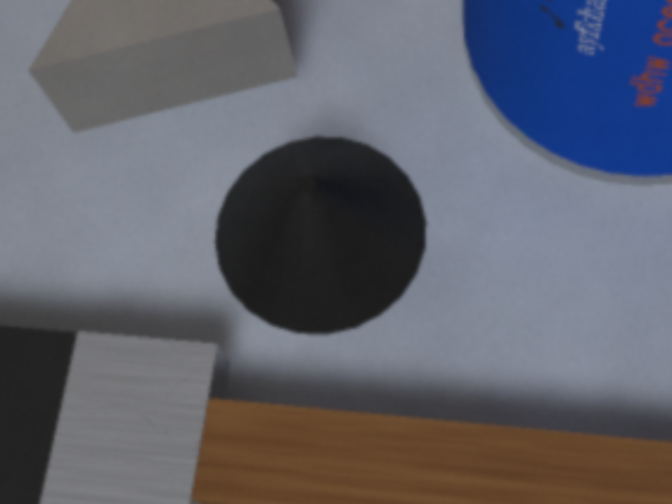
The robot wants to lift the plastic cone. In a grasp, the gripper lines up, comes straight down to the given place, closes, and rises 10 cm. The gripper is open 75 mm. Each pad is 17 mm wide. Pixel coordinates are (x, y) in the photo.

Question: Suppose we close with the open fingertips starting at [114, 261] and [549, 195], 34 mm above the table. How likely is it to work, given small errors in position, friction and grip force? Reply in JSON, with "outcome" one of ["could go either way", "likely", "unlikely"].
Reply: {"outcome": "unlikely"}
